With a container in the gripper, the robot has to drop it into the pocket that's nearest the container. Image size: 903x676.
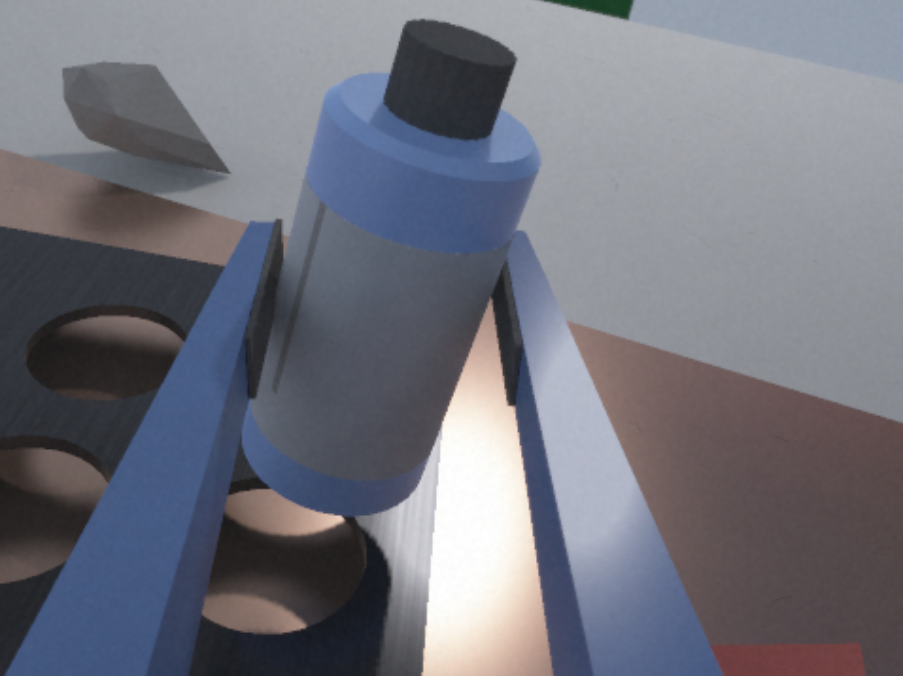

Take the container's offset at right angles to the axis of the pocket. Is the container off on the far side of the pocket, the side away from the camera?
Yes
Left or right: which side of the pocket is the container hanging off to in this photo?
right
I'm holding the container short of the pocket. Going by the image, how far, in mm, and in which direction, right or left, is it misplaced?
9.2 mm, right
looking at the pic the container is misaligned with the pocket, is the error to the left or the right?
to the right
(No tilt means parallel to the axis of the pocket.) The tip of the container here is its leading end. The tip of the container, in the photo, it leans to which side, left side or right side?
left
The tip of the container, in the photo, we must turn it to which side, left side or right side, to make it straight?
right
